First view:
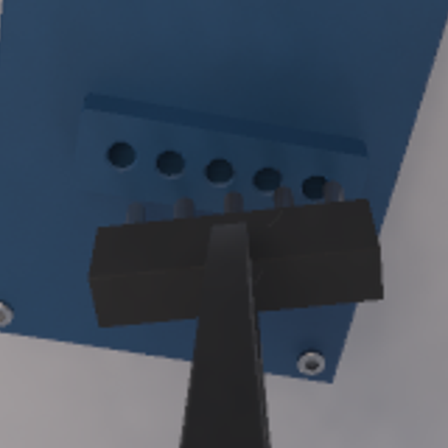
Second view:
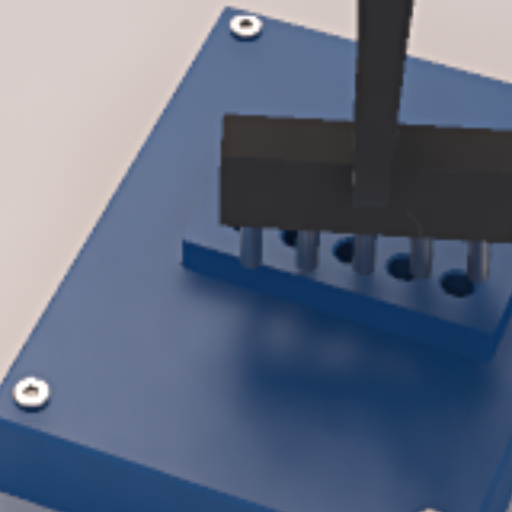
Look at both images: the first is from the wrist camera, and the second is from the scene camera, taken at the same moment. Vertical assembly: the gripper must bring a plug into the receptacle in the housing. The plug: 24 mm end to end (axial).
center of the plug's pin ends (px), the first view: (233, 200)
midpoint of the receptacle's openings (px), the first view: (219, 173)
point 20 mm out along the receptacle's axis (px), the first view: (219, 242)
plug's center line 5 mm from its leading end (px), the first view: (234, 216)
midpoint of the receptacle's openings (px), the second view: (350, 250)
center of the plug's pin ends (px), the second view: (363, 267)
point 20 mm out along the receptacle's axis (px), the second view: (357, 149)
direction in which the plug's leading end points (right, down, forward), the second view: [0.04, 0.80, 0.60]
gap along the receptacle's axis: 1.3 mm
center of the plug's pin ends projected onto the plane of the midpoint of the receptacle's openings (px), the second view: (363, 274)
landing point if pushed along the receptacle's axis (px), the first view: (233, 195)
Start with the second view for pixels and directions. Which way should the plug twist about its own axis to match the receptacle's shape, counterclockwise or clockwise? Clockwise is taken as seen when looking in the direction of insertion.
clockwise
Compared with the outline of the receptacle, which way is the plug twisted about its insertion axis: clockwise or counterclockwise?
It's twisted counterclockwise.
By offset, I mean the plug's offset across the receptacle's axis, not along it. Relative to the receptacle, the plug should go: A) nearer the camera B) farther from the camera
B
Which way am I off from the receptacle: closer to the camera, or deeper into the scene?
Closer to the camera.
